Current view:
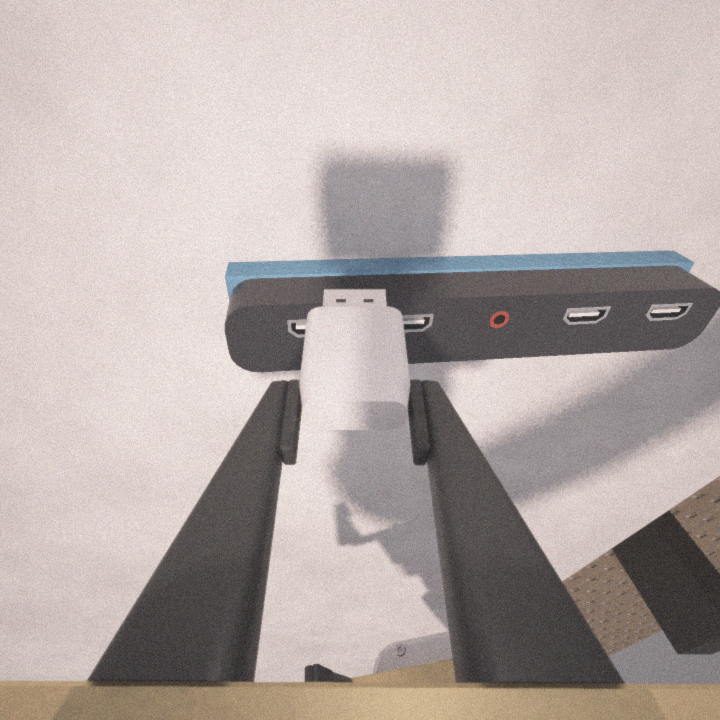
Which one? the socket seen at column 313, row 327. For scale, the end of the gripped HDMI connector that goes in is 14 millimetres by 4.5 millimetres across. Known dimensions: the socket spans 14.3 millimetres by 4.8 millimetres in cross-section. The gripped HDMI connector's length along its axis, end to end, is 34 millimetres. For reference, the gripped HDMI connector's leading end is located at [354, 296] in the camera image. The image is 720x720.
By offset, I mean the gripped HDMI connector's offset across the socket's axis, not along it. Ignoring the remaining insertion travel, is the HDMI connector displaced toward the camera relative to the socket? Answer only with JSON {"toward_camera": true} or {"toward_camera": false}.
{"toward_camera": true}

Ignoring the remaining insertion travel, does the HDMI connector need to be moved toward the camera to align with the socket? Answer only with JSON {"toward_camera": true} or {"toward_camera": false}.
{"toward_camera": false}

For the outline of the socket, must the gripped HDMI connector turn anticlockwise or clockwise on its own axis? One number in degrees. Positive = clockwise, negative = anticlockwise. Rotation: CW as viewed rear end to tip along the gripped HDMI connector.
2

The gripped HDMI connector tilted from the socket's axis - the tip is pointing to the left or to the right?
right

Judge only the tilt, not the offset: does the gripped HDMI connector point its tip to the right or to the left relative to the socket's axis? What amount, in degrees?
right, 8°

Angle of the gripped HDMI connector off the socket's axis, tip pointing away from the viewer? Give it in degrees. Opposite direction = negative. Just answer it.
-8

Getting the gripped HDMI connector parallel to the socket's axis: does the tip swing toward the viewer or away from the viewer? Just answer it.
away

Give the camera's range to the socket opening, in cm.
13.8 cm

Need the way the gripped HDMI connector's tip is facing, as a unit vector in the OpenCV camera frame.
[0.00, -0.74, 0.67]

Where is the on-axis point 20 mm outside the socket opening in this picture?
[316, 365]

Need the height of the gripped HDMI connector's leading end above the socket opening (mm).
30.1 mm

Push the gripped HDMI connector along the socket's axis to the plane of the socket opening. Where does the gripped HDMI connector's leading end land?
[341, 245]
